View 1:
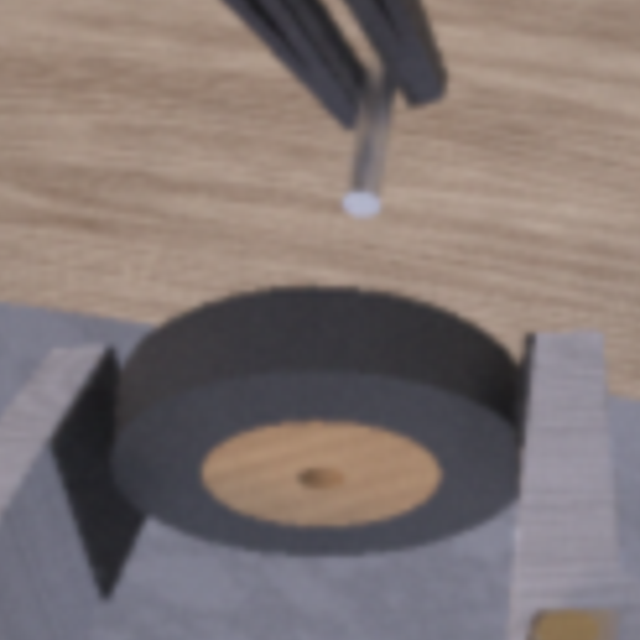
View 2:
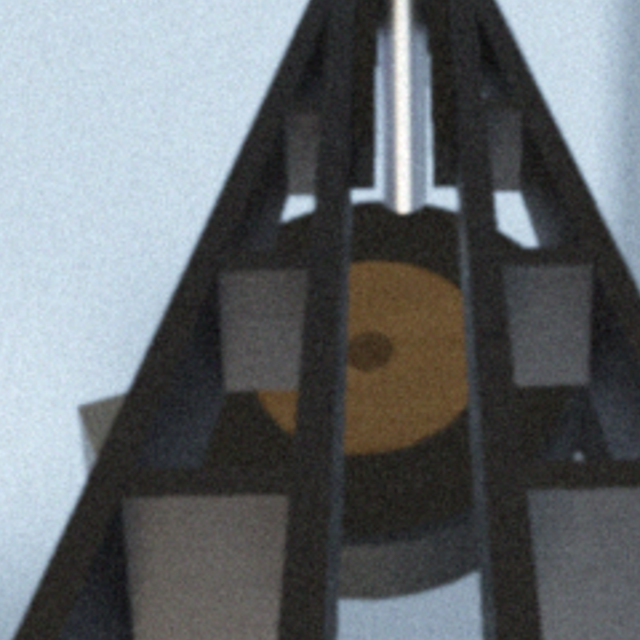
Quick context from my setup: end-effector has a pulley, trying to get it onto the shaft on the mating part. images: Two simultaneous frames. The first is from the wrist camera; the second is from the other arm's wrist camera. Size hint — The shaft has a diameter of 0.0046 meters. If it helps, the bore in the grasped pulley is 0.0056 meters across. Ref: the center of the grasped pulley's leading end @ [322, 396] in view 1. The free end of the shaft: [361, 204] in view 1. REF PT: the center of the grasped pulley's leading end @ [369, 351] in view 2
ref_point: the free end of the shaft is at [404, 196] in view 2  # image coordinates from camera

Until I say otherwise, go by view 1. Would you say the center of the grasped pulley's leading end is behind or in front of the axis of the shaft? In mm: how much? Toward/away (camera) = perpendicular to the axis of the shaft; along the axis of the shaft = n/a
5.2 mm behind
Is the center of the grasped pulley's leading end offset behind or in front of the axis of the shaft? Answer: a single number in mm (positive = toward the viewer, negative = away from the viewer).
-5.2
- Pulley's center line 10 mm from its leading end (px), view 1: [321, 475]
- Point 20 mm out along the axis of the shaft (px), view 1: [341, 336]
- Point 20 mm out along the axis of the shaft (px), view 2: [406, 339]
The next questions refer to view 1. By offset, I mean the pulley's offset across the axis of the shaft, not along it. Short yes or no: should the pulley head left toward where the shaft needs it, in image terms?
No
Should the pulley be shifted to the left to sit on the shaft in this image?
No
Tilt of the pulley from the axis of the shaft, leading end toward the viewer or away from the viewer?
Toward
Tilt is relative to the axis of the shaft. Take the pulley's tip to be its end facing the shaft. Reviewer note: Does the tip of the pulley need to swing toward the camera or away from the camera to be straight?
The tip needs to swing 3° away from the camera.
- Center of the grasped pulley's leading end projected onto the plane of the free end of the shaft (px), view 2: [364, 175]
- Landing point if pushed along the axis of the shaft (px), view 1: [346, 229]
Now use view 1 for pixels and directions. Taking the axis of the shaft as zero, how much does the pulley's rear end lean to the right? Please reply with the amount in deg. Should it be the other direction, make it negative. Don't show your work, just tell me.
6
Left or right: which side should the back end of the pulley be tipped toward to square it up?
Left
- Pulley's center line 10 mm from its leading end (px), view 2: [375, 408]
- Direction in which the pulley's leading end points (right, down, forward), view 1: [-0.09, -0.89, 0.44]
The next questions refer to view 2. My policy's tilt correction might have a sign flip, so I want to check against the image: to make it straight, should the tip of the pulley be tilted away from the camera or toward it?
The tip should be tilted away from the camera.
